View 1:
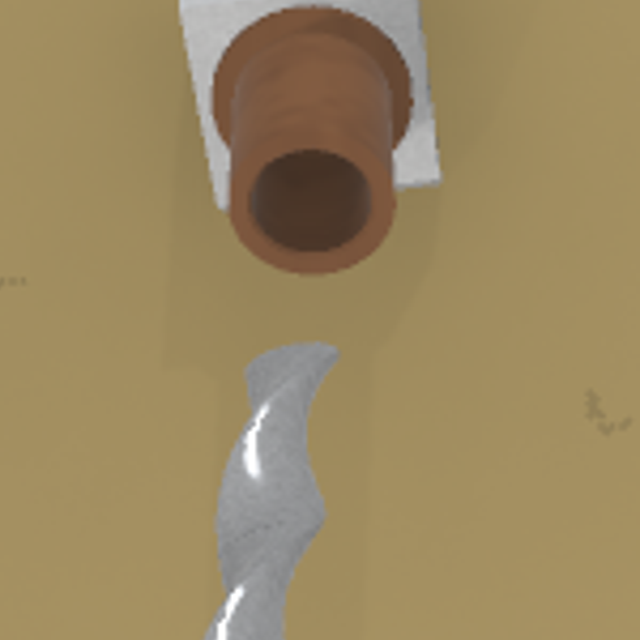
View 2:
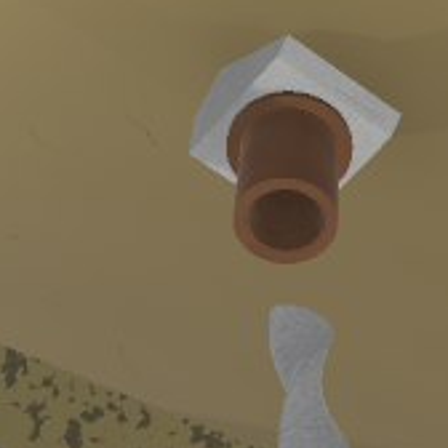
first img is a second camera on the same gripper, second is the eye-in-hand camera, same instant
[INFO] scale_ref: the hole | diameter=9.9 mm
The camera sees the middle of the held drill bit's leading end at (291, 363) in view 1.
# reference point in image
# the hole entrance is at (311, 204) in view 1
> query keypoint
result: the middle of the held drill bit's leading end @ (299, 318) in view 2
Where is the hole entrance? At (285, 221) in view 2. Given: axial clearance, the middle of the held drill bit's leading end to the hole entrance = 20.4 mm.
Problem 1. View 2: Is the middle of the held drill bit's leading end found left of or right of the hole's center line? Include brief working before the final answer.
Leading end at (299, 318), hole at (285, 221)
Gap along the axis ≈ 20.4 mm
Pushed straight in, it lands at (303, 221)
Its miss has a component of 17.6 px right
Scale that way ≈ 7.55 px/mm
Offset = 17.6 / 7.55 = 2.3 mm
Answer: Right
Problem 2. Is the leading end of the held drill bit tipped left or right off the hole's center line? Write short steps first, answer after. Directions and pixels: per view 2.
Leading end at (299, 318)
20 mm back along its center line: (312, 434)
If it were straight, that would be at (294, 433)
The difference has a component of 17.5 px right
At about 9.02 px/mm, that's 17.5 / 9.02 = 1.9 mm
Its back end leans asin(1.9 / 20) = 5° that way, so its leading end points left
Answer: Left
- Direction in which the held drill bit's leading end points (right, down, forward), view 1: [0.11, -0.53, 0.84]
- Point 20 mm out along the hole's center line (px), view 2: (280, 317)
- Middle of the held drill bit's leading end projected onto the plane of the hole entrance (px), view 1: (293, 222)
